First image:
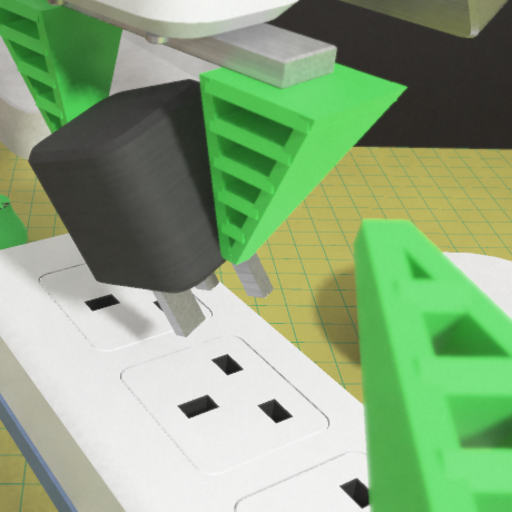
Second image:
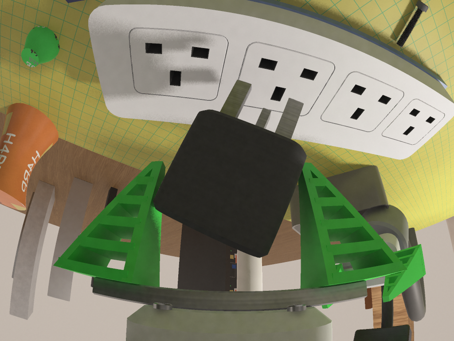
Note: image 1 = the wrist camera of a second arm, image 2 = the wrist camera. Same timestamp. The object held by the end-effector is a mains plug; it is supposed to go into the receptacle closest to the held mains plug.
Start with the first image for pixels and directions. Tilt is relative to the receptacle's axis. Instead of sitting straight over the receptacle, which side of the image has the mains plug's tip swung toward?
Right
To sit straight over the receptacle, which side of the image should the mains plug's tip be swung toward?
Left
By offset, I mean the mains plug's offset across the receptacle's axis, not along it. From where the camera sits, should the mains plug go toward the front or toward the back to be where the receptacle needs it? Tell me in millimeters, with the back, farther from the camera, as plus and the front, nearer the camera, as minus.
-10 mm
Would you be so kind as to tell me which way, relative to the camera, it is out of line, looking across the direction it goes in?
Away from the camera
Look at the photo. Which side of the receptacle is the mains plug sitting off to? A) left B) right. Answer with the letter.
A
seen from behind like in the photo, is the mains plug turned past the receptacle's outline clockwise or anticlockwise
anticlockwise
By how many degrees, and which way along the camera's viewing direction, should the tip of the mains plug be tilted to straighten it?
3.7° away from the camera
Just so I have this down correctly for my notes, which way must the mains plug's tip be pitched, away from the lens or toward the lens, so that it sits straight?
Away
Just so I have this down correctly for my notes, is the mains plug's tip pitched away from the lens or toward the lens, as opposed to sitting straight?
Toward
